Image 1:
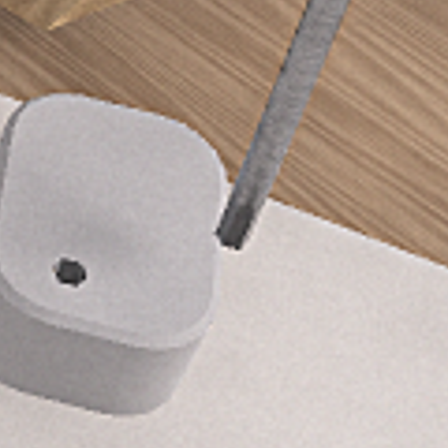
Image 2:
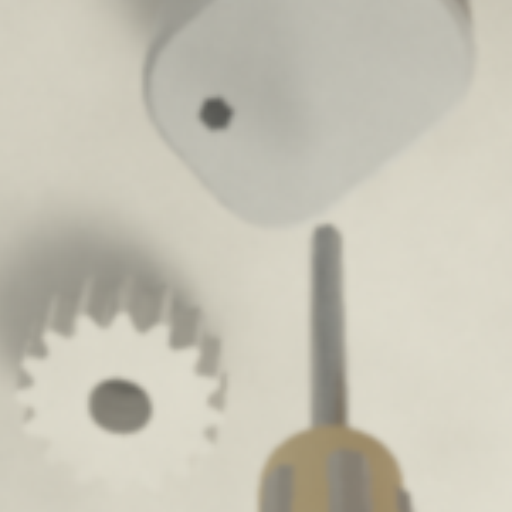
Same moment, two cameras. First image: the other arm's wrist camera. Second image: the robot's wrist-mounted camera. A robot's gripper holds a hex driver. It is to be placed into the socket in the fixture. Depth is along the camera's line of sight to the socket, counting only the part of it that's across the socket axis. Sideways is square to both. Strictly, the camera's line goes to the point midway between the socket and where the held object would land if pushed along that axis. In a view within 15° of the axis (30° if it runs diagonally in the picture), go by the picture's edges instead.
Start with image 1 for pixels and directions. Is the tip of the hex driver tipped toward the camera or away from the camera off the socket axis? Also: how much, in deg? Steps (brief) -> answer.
If it were straight, the hex driver would be seen about 40° from end-on
It's seen about 43° from end-on
Its back end leans 43 - 40 = 3° away from the camera, so its tip points toward the camera
=> Toward, 3 deg
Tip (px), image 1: [231, 238]
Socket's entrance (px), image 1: [69, 271]
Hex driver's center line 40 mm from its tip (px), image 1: [306, 57]
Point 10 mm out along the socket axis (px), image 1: [84, 235]
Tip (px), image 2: [325, 237]
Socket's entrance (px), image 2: [215, 114]
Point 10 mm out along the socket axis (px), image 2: [211, 141]
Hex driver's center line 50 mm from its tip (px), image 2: [329, 388]
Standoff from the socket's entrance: 12.6 mm
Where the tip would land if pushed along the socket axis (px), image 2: [327, 201]
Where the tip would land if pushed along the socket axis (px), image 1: [207, 283]

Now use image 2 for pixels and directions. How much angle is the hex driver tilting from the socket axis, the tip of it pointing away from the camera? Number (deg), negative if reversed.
4

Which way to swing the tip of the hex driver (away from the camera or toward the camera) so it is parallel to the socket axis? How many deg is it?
Toward, 4 deg

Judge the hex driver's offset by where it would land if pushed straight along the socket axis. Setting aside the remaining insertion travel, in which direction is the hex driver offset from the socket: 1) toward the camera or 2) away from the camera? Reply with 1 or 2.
2

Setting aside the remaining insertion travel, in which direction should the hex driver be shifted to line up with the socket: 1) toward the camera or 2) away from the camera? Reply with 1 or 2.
1
